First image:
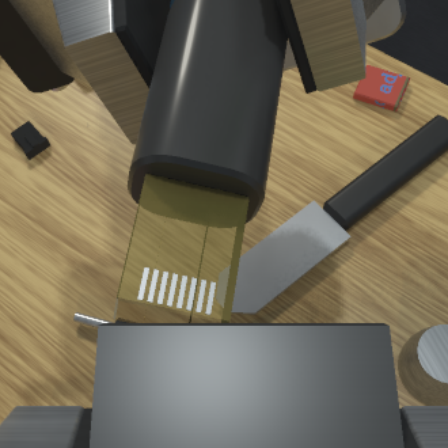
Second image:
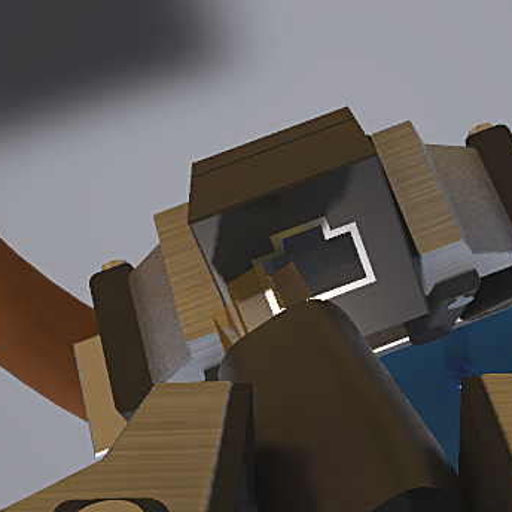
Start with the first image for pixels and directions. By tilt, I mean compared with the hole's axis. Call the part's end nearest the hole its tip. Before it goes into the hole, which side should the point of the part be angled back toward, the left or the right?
It should be angled back toward the right.
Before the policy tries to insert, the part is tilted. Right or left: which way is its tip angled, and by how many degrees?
Left, 9 degrees
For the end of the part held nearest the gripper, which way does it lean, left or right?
right
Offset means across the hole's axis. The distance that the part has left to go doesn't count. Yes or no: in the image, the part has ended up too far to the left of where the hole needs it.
Yes
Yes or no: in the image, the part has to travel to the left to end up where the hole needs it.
No
